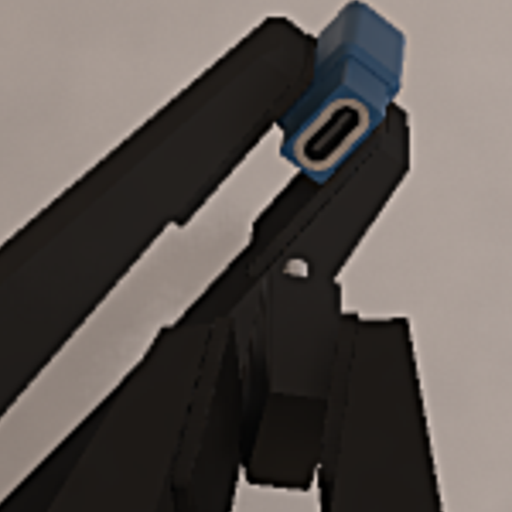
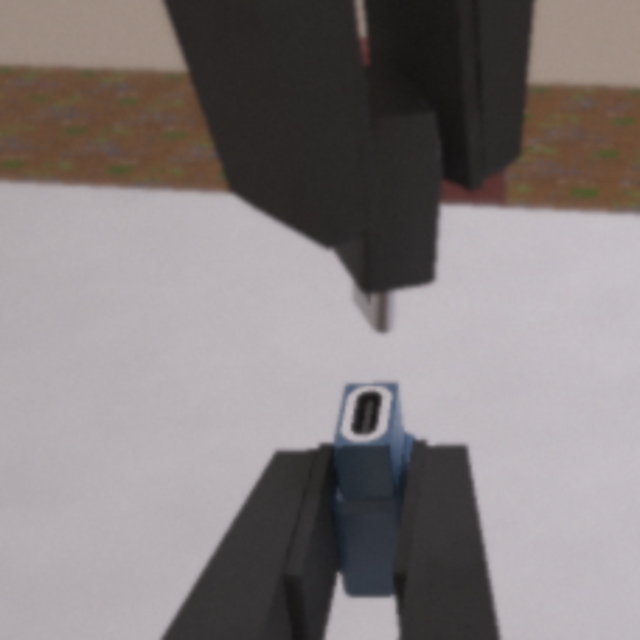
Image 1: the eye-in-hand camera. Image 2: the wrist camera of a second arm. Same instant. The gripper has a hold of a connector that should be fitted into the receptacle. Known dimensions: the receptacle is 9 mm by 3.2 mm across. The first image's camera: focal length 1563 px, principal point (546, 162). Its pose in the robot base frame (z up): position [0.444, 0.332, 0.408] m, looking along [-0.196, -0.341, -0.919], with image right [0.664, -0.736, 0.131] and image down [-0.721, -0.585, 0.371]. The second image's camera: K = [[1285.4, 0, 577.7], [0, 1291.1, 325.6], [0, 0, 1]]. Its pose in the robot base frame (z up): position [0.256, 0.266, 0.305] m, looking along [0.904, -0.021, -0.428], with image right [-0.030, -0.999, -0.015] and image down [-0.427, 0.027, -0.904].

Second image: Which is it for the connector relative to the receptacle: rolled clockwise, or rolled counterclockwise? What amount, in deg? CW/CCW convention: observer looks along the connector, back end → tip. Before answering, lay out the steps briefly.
Across its tip, its midline runs from (361, 316) to (384, 312)
Matched to the receptacle, that would run from (361, 313) to (384, 315)
So it's rolled about 26° counterclockwise
Answer: 26 degrees counterclockwise
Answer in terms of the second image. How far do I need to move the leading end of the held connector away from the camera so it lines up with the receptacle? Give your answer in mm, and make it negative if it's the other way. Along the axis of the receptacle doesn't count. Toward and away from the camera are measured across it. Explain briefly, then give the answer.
The second image: tip at (372, 314), receptacle at (366, 413)
The first image: tip at (290, 288), receptacle at (331, 134)
Let g be the gap along the axis, d the offset away from the second image's camera, and s the offset to the right in the second image
s ≈ 2.1 mm
In the second image it looks 10.3 mm out along the axis: 0.81 g + 0.59 d = 10.3
In the first image it looks 17.8 mm out along the axis: 0.45 g - 0.84 d + 0.3 s = 17.8
Solving: g = 19.9 mm, d = -9.8 mm
Answer: 9.8
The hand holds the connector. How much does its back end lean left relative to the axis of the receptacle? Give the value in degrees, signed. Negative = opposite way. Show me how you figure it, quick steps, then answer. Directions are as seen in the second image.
Tip at (372, 314)
20 mm back along its center line: (378, 142)
If it were straight, that would be at (351, 141)
The difference has a component of 26.6 px right
At about 10.31 px/mm, that's 26.6 / 10.31 = 2.6 mm
Its back end leans asin(2.6 / 20) = 7° that way, so its tip points left
Answer: -7
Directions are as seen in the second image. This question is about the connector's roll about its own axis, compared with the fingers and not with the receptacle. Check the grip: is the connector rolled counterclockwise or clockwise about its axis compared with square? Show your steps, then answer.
Across its tip, its midline runs from (361, 316) to (384, 312)
Square in the fingers, that would run from (363, 317) to (382, 310)
So it's rolled about 18° clockwise
Answer: clockwise
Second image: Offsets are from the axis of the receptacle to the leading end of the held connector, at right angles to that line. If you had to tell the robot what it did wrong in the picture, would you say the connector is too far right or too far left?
I'd say it's too far right.
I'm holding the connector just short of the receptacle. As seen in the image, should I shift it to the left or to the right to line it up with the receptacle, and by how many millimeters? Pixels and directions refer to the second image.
To the left, 2.1 mm
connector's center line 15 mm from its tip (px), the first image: (290, 374)
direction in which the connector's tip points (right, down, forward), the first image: [-0.13, -0.53, 0.84]
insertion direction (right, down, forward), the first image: [-0.04, -0.46, 0.89]
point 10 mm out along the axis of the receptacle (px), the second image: (357, 344)
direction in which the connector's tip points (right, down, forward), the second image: [-0.11, 0.84, 0.54]
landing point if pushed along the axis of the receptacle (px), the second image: (390, 460)
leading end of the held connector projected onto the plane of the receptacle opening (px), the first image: (308, 202)
